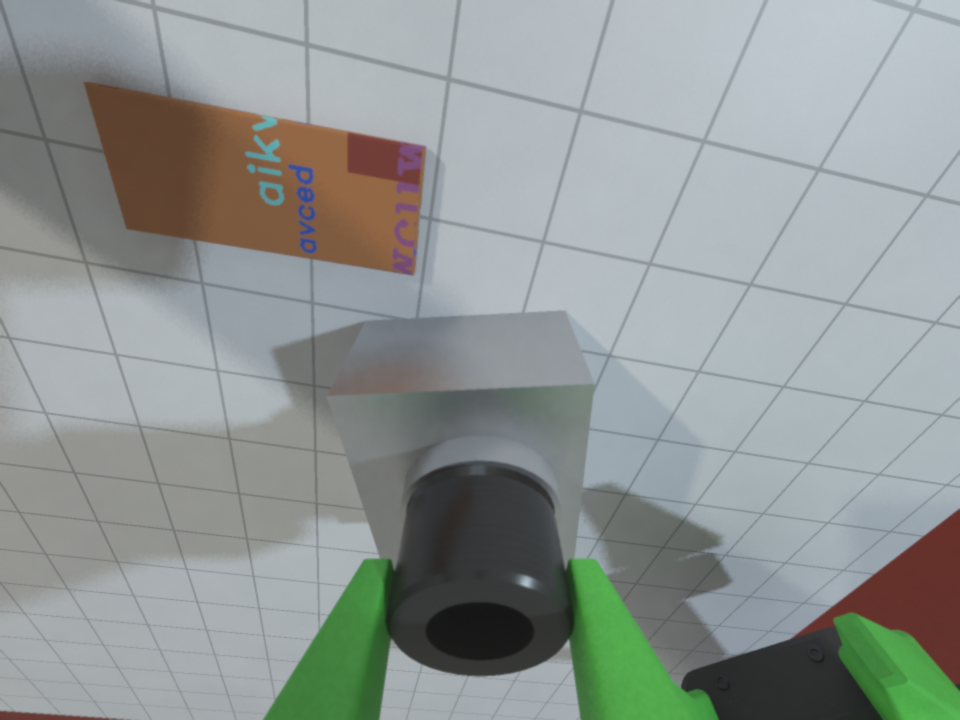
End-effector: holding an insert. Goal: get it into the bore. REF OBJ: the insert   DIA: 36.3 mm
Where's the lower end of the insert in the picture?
(480, 529)
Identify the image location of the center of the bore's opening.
(480, 517)
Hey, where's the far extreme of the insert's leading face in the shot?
(480, 575)
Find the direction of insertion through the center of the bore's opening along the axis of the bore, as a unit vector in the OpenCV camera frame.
[0.00, -0.54, 0.84]
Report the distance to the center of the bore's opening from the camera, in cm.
11.0 cm
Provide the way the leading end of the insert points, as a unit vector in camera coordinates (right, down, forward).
[0.01, -0.50, 0.87]
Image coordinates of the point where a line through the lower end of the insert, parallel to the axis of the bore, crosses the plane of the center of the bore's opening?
(480, 513)
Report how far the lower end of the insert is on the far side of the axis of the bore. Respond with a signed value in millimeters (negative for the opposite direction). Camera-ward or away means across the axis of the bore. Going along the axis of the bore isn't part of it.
-1.8
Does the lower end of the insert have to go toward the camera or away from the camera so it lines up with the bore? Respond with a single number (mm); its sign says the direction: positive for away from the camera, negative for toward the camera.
1.8
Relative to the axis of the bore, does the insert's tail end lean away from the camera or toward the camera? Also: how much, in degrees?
Toward, 3.0°
